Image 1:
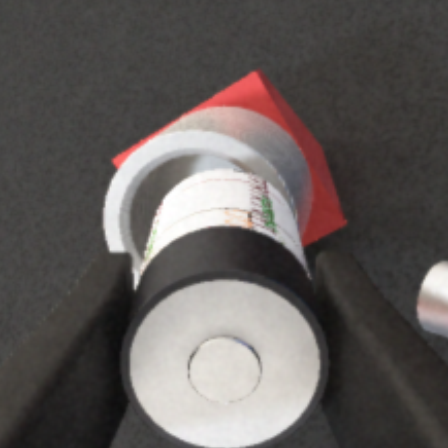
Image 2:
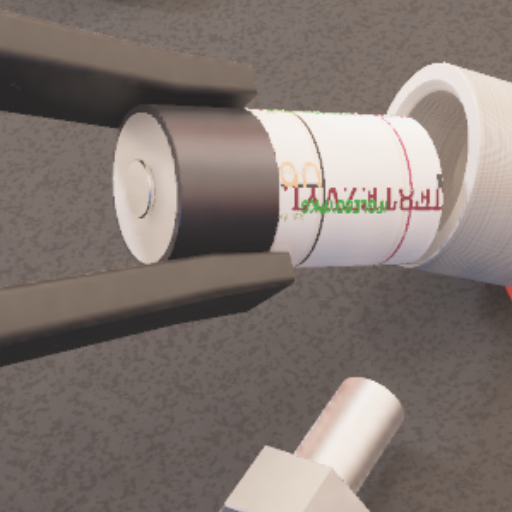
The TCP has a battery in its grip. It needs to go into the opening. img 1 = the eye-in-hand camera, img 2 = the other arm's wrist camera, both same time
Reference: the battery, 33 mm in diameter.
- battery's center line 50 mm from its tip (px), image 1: (224, 336)
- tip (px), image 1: (224, 238)
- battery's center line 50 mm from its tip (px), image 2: (195, 189)
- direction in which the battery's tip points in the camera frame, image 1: [0.00, -0.34, 0.94]
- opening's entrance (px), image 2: (420, 165)
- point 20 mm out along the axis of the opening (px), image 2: (343, 145)
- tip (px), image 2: (402, 190)
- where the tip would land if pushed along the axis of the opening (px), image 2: (421, 195)
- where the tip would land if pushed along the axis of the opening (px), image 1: (228, 232)
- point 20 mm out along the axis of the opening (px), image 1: (177, 258)

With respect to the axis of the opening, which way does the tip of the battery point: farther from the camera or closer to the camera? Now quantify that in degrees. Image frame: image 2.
farther, 4.7°

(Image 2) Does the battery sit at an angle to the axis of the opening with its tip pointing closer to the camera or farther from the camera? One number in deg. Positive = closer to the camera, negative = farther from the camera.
-4.7

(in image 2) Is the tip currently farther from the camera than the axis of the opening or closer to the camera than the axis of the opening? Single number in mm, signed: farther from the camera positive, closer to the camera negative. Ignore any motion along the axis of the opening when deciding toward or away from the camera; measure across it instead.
-3.1
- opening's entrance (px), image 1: (198, 229)
